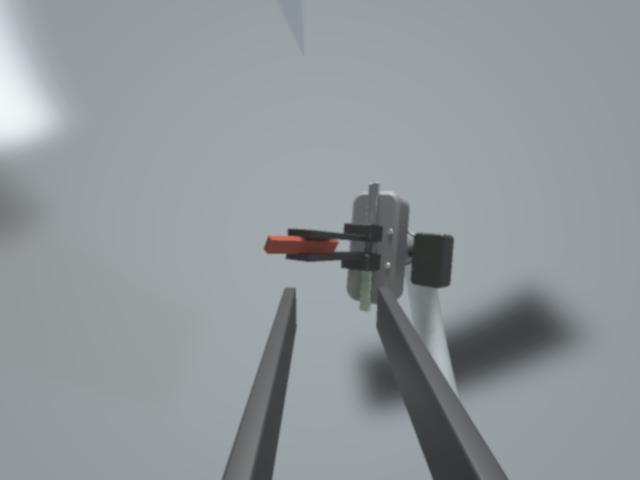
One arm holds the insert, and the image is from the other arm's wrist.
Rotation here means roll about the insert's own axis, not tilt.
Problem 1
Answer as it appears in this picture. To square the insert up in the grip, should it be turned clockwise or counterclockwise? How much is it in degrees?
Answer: 30° counterclockwise

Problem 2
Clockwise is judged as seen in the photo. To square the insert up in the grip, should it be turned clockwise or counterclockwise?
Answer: counterclockwise
